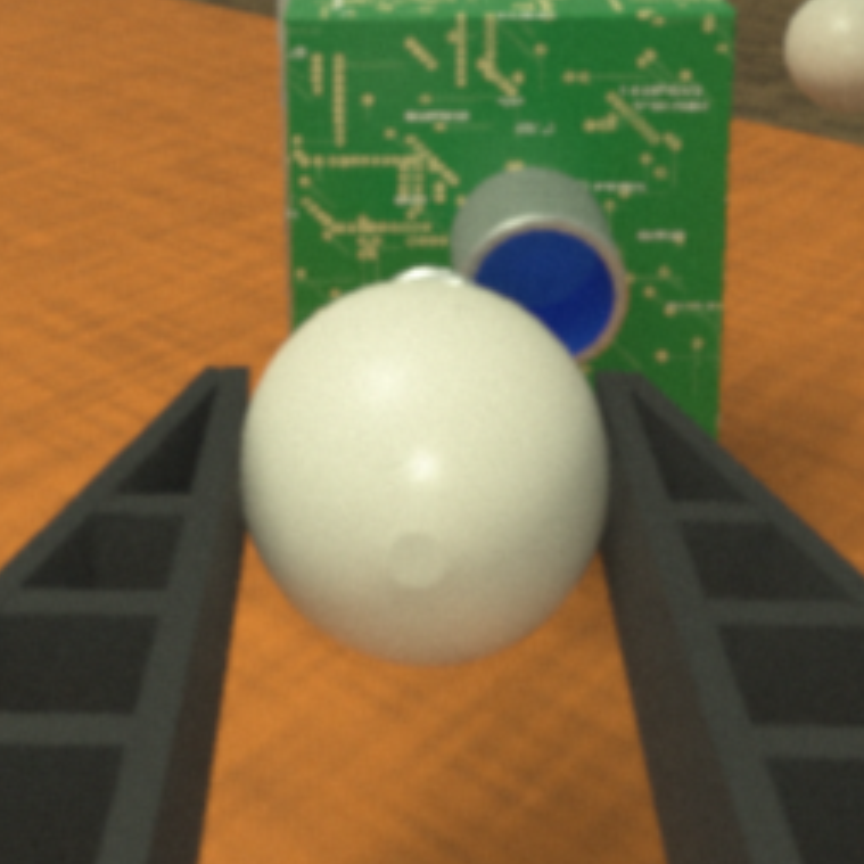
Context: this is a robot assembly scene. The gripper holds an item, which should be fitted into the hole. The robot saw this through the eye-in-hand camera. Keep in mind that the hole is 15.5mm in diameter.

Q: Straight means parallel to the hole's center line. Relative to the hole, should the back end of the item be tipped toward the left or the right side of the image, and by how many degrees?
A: Toward the right side, 2 degrees
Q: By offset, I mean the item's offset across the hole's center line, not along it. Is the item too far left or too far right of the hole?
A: left
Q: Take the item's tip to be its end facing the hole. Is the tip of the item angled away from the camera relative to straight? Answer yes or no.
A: yes
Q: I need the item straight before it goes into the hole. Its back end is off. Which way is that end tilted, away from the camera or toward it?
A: Toward the camera.
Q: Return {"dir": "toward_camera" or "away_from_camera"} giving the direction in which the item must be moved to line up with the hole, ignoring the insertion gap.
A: {"dir": "toward_camera"}
